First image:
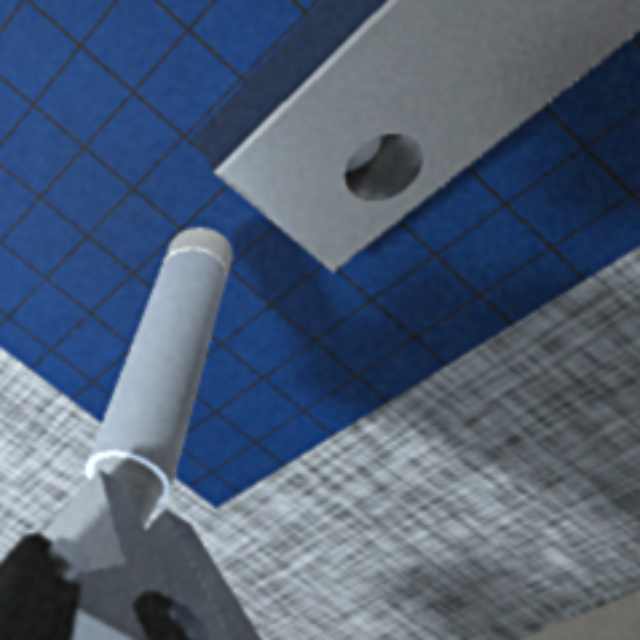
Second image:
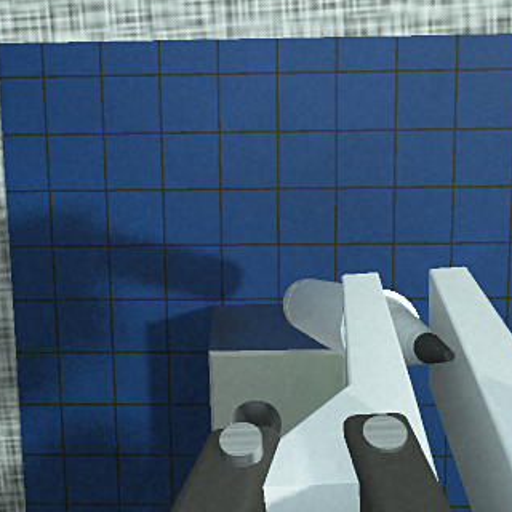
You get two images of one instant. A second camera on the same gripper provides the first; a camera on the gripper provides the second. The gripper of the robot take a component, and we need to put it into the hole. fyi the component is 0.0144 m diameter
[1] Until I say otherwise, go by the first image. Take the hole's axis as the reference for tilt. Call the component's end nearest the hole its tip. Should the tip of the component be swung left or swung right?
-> It should be swung left.

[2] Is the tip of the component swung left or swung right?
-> It's swung right.
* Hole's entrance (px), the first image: [383, 168]

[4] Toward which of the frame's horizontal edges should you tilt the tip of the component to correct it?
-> Toward the bottom edge

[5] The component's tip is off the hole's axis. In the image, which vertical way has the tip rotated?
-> Up
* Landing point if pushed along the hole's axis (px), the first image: [199, 248]

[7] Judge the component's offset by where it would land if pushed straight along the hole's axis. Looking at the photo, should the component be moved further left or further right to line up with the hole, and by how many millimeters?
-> Further right, 34.0 mm
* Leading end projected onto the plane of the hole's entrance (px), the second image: [307, 301]
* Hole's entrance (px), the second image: [256, 424]
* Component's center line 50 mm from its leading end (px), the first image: [155, 390]
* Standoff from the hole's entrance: 2.2 mm
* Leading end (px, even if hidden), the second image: [307, 304]

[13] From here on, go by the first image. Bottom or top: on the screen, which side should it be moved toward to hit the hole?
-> top
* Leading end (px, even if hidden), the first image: [200, 251]
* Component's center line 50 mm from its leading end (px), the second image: [350, 320]
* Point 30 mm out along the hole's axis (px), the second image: [258, 492]
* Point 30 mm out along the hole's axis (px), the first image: [446, 215]

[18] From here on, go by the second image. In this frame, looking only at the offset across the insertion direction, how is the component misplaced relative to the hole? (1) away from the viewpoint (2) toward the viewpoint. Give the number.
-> 2
